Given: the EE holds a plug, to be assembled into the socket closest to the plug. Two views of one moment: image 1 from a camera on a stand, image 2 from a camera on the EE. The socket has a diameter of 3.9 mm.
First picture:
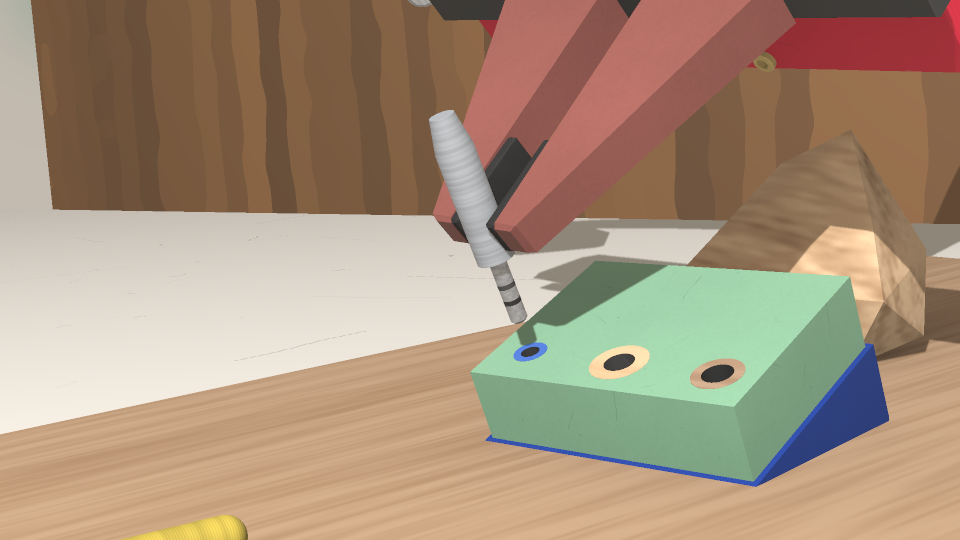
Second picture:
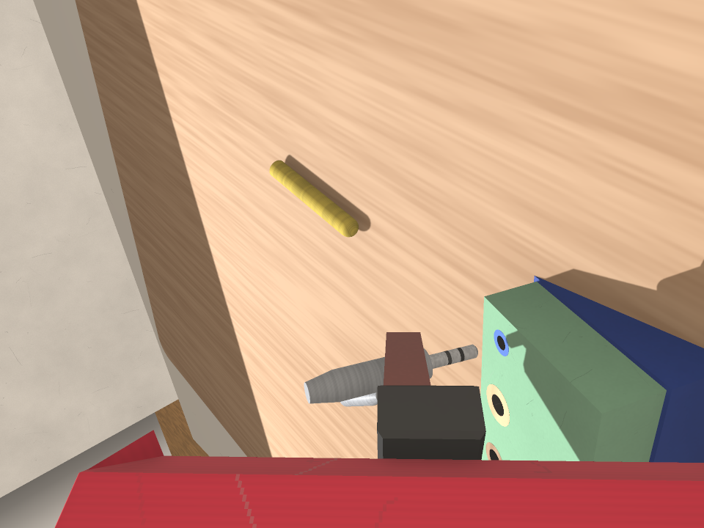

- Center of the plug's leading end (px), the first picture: (520, 320)
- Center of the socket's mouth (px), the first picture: (530, 351)
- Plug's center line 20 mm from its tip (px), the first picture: (485, 231)
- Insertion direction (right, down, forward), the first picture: [0.29, 0.87, 0.40]
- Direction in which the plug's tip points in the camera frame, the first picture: [0.34, 0.88, 0.34]
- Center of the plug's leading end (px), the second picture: (475, 350)
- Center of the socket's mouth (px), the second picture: (501, 342)
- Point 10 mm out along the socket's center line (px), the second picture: (466, 353)
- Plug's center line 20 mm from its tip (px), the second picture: (403, 368)
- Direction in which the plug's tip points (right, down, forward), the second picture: [0.94, -0.18, 0.29]
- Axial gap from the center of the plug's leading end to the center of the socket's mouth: 7 mm
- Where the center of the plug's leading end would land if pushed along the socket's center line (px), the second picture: (501, 342)
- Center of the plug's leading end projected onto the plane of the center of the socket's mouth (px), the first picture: (530, 352)
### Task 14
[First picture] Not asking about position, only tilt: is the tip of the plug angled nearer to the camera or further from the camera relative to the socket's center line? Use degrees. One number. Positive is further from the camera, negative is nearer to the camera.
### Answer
-3
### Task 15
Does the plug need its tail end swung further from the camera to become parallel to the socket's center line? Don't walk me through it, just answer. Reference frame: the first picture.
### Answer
No
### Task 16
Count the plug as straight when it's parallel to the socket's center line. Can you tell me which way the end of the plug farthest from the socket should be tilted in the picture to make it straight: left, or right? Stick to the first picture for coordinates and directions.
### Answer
Right
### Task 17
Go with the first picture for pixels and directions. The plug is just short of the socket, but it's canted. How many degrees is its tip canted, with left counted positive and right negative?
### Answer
-3°
